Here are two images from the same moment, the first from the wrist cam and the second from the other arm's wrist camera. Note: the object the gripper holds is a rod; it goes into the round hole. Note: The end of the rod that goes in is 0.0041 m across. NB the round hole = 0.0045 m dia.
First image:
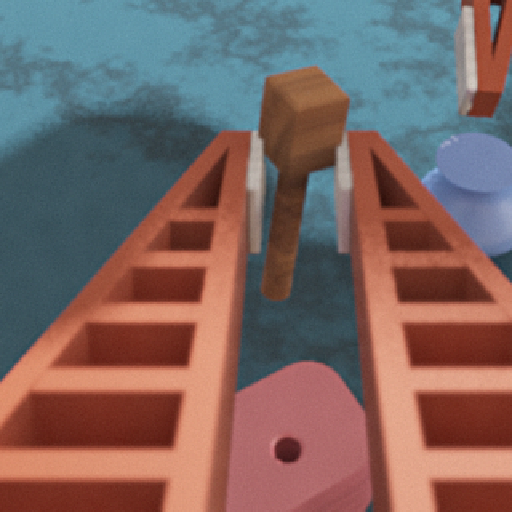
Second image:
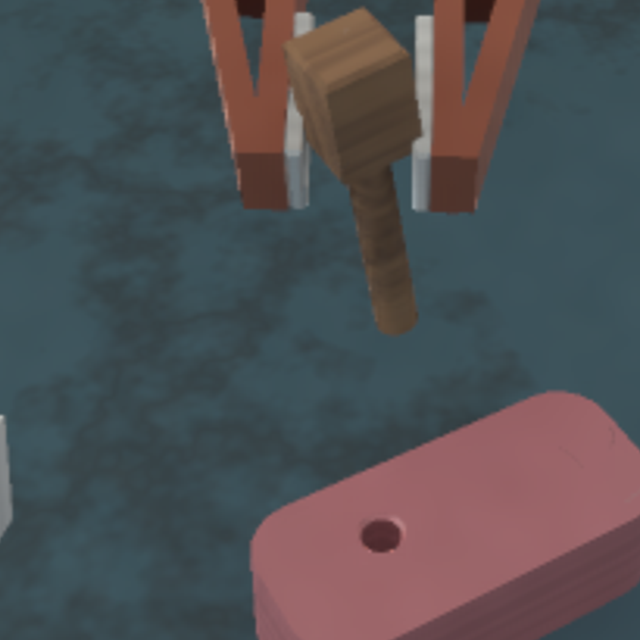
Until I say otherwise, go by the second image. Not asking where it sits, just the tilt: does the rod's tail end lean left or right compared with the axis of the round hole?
Left
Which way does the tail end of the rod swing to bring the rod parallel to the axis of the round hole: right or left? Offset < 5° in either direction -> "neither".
Right
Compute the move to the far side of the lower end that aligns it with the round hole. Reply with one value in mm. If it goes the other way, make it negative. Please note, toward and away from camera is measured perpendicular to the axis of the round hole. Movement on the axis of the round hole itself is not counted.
1.9
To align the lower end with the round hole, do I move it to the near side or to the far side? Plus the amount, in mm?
Far side, 1.9 mm
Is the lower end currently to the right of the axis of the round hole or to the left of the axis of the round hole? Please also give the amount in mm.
Right, 1.5 mm
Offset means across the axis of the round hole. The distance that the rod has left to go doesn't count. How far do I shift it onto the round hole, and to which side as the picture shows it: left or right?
1.5 mm to the left
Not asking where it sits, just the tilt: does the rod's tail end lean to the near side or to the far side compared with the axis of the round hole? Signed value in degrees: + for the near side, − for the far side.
5
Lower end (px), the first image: (275, 289)
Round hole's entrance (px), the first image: (287, 448)
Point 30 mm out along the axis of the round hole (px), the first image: (286, 320)
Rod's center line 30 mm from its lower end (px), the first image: (303, 115)
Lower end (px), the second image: (396, 318)
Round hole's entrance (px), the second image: (381, 532)
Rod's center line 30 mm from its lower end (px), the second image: (352, 87)
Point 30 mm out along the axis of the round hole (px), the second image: (381, 336)
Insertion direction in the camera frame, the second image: [-0.06, 0.81, 0.59]
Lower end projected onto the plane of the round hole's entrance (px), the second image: (394, 546)
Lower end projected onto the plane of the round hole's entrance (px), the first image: (278, 437)
